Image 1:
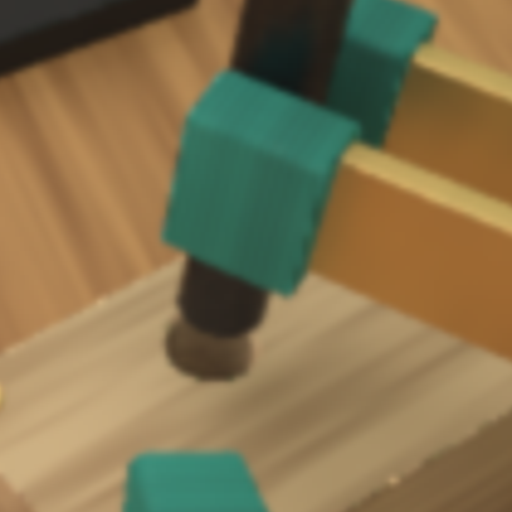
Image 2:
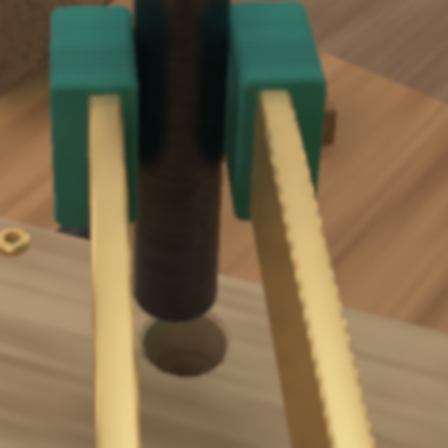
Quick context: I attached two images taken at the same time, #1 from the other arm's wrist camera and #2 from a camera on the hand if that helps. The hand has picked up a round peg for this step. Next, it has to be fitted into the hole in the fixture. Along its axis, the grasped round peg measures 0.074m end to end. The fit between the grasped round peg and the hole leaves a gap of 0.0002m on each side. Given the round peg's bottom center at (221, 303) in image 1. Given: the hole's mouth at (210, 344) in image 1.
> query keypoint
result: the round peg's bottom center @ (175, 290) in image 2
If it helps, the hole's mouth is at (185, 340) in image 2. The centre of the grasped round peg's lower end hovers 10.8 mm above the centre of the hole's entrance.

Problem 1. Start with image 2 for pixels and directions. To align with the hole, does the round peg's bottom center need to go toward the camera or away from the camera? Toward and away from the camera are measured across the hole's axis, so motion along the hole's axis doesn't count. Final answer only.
Away
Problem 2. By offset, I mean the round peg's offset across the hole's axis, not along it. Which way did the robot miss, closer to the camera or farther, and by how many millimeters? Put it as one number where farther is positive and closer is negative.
-0.8 mm
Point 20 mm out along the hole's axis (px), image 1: (234, 248)
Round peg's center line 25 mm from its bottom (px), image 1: (254, 174)
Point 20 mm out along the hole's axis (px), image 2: (188, 239)
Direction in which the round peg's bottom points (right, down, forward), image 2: [-0.01, 0.86, 0.51]
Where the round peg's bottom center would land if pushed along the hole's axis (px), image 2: (174, 344)
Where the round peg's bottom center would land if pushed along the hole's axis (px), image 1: (208, 354)
